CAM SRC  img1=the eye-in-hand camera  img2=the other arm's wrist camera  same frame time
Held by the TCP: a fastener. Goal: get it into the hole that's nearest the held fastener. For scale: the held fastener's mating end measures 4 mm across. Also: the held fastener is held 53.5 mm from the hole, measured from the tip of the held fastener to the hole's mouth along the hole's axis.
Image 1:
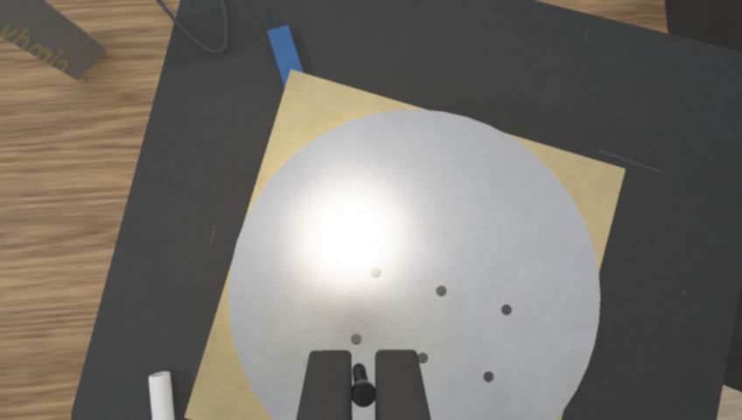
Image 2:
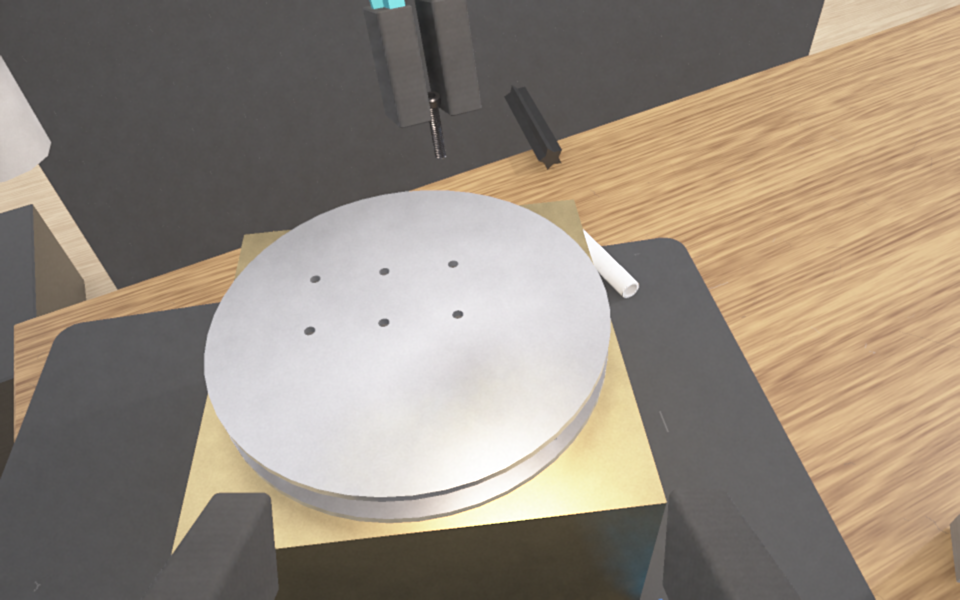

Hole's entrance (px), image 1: [356, 339]
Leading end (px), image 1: [358, 369]
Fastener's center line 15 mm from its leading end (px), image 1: [361, 384]
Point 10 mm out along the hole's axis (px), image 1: [356, 344]
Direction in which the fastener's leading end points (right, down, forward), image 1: [-0.08, 0.05, 1.00]
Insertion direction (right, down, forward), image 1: [-0.04, 0.05, 1.00]
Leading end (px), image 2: [440, 156]
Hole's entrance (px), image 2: [453, 264]
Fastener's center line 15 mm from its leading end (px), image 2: [434, 118]
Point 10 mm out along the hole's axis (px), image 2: [450, 245]
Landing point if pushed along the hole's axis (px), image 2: [454, 267]
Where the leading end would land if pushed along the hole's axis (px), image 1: [356, 334]

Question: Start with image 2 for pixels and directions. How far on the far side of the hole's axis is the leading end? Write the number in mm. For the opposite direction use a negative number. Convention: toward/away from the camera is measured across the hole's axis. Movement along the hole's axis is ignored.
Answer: -2.0

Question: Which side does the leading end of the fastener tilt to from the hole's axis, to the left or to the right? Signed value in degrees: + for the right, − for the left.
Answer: +2
